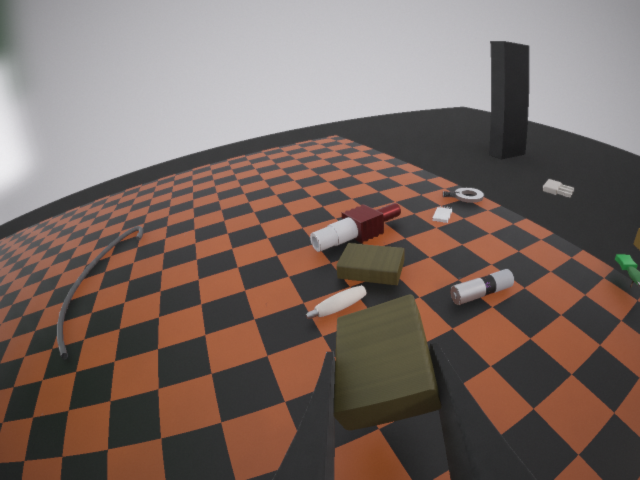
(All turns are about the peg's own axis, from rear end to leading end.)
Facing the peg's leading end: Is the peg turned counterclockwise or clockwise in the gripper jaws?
clockwise

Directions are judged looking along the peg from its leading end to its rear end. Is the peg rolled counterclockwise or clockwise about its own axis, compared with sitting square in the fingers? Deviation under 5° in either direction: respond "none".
clockwise

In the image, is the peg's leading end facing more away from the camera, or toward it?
away

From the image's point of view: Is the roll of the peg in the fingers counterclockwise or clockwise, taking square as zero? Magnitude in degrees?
counterclockwise, 18°

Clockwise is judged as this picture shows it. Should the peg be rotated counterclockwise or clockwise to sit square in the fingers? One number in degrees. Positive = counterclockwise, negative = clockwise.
-18
